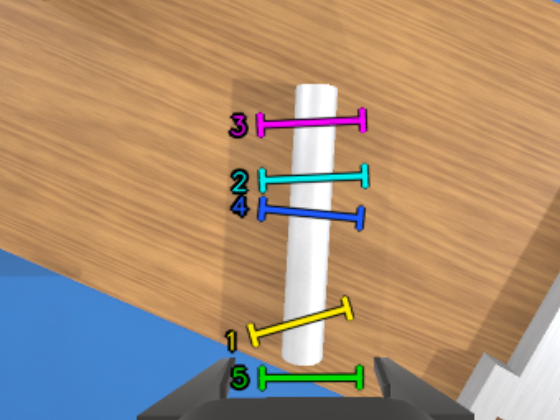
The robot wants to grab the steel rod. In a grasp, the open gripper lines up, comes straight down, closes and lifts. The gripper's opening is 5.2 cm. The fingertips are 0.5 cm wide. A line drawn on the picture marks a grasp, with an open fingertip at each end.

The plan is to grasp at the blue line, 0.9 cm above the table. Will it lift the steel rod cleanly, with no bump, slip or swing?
Yes.
